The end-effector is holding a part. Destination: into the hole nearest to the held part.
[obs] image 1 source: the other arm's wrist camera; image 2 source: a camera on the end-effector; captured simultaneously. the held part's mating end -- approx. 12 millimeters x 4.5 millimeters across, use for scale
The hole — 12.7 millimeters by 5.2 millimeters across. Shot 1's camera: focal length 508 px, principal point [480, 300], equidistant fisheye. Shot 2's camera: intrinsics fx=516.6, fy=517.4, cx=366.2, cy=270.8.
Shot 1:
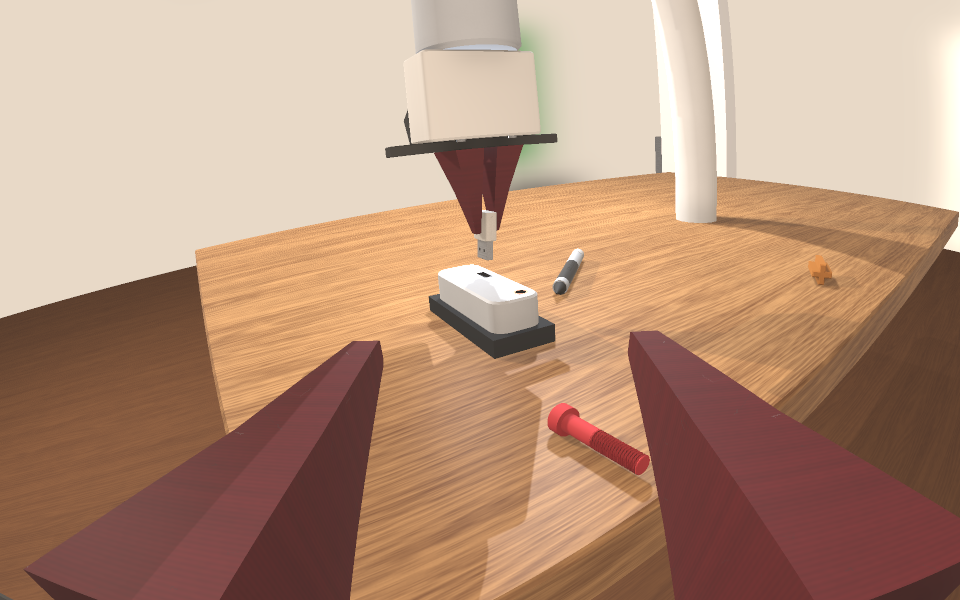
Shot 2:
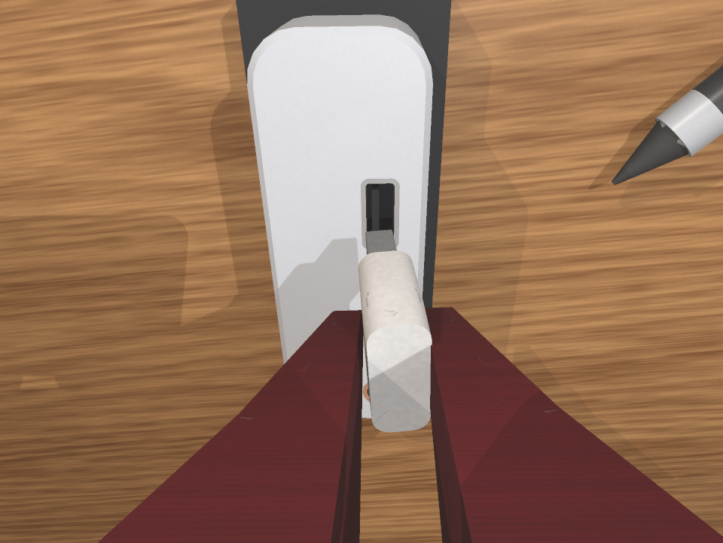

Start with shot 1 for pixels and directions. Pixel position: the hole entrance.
[484, 274]
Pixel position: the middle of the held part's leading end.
[485, 258]
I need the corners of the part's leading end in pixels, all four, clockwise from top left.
[477, 257], [483, 256], [493, 259], [486, 260]
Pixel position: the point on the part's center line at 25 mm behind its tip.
[485, 218]
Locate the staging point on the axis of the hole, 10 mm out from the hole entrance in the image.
[483, 259]
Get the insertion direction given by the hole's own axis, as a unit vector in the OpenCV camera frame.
[0.08, 0.95, 0.32]
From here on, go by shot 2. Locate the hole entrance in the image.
[380, 215]
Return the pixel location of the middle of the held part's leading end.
[380, 261]
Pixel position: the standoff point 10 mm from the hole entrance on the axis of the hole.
[380, 241]
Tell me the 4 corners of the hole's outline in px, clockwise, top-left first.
[365, 183], [394, 183], [393, 245], [366, 245]
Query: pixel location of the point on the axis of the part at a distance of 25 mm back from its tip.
[396, 358]
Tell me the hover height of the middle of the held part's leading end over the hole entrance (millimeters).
11.3 mm
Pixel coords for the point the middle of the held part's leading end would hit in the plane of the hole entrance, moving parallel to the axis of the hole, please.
[380, 230]
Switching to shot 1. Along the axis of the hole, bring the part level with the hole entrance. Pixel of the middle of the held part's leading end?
[486, 275]
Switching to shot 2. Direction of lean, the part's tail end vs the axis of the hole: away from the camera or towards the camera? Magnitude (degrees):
0 degrees
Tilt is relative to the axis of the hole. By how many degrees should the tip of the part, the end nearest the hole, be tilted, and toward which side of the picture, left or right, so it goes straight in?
5° to the right
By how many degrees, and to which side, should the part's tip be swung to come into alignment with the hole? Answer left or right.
5 degrees, right
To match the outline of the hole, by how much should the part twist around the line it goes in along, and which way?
Clockwise, 2°.
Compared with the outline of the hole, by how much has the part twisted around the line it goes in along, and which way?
Anticlockwise, 2°.
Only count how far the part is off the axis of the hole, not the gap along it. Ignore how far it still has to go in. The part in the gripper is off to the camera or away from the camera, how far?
Away from the camera, 3.2 mm.
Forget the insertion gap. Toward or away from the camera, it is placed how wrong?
Too far away from the camera
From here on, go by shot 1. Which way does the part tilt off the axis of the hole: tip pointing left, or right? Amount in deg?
left, 4 degrees
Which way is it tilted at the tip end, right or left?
left
